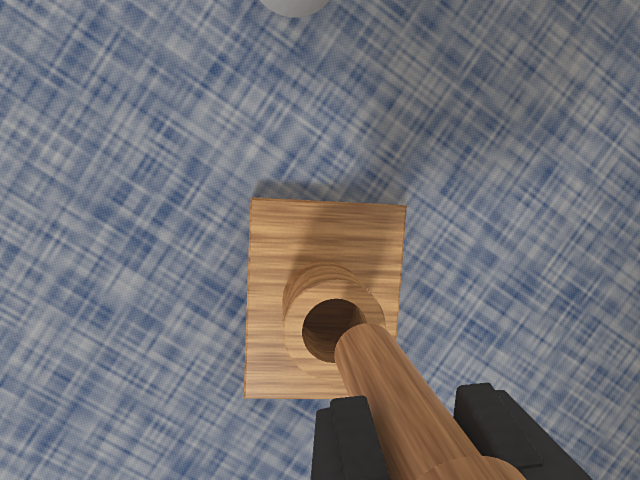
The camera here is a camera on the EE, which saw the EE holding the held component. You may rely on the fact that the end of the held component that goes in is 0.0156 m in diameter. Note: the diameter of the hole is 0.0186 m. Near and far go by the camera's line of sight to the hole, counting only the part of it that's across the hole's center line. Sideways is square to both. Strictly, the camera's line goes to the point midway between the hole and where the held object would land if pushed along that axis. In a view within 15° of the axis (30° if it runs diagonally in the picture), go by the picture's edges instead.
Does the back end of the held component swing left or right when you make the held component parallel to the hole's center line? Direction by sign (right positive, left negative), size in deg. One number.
-1
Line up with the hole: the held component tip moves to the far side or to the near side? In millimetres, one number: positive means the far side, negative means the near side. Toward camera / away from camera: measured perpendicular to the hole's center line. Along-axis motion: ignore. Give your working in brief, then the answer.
Tip at (365, 352), hole at (335, 331)
Gap along the axis ≈ 13.7 mm
Pushed straight in, it lands at (355, 333)
Its miss has a component of 10.9 px to the far side
Scale that way ≈ 3.41 px/mm
Offset = 10.9 / 3.41 = 3.2 mm
Final answer: -3.2
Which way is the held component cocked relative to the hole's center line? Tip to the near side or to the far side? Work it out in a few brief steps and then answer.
If it were straight, the held component would be seen about 25° from end-on
It's seen about 32° from end-on
Its back end leans 32 - 25 = 7° to the far side, so its tip points to the near side
Final answer: Near side
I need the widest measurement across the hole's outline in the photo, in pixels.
66
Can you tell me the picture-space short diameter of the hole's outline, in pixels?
63
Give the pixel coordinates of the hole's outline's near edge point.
(321, 301)
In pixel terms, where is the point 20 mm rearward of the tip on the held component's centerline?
(391, 399)
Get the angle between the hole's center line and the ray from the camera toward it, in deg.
21
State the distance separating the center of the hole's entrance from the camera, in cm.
12.0 cm
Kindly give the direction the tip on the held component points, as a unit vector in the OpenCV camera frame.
[-0.17, -0.22, 0.96]
